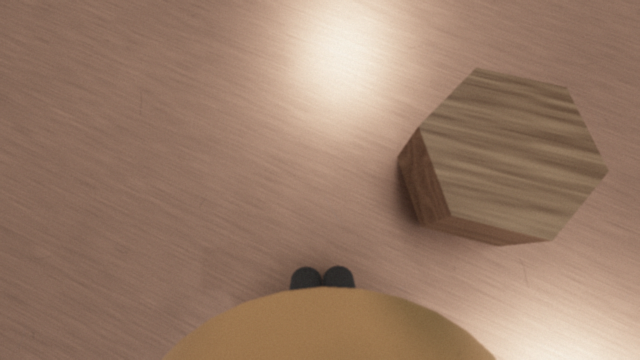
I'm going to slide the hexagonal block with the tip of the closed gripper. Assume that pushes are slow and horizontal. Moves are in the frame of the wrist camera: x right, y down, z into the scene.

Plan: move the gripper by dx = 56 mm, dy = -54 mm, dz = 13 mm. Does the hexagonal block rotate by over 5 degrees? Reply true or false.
true
